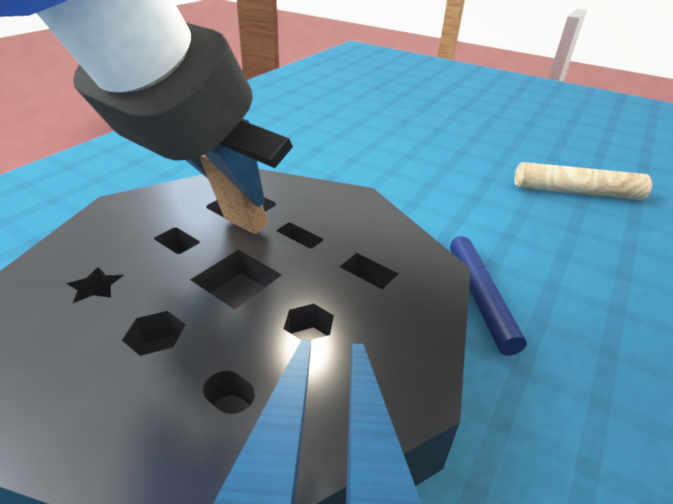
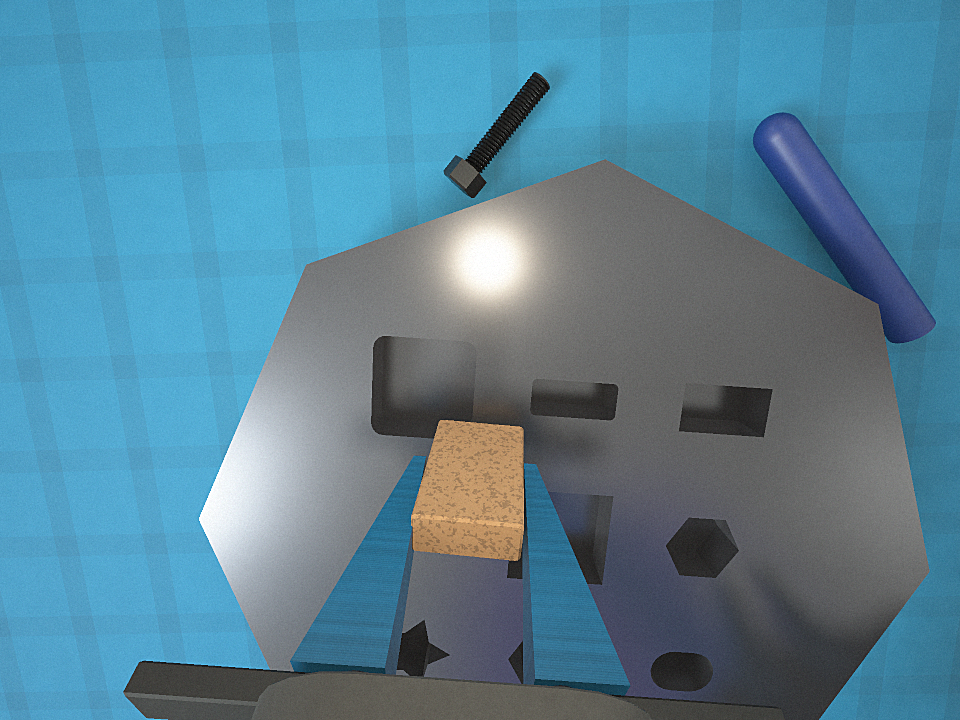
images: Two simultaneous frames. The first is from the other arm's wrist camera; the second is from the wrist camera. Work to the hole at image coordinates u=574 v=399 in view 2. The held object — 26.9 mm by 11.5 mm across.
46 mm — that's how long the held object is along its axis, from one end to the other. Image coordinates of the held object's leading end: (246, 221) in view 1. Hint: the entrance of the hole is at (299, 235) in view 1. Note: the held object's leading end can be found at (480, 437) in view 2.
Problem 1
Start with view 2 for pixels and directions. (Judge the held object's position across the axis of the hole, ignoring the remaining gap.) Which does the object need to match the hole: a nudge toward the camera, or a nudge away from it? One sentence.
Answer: It needs a nudge toward the camera.
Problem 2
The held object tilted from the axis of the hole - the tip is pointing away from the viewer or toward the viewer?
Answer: toward
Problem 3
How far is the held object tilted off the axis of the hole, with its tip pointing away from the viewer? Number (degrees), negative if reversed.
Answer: -11
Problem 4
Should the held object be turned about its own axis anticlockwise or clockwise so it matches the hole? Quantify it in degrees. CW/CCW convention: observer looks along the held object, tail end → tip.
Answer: 0 deg
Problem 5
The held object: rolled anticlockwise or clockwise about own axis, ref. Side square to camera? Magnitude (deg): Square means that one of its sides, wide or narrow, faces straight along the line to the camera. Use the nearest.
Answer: anticlockwise, 3 deg
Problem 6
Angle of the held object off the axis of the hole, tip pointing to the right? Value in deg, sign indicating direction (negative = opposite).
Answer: 6
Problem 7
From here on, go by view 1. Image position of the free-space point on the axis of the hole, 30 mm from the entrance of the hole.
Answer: (299, 190)
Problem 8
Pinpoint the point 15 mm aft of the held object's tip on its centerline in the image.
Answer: (239, 201)
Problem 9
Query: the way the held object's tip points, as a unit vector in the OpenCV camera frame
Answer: [0.13, 0.68, 0.72]
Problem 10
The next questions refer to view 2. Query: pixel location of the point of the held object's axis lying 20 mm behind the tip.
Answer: (474, 475)
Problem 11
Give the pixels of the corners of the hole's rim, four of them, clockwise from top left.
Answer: (532, 378), (619, 384), (614, 420), (529, 414)
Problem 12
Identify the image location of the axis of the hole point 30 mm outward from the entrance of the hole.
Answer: (592, 429)
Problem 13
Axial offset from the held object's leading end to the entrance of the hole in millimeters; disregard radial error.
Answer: 3.6 mm
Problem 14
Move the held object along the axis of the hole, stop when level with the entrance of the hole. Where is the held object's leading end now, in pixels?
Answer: (480, 433)
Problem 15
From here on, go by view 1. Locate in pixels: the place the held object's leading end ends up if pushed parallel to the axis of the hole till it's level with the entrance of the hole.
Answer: (247, 226)
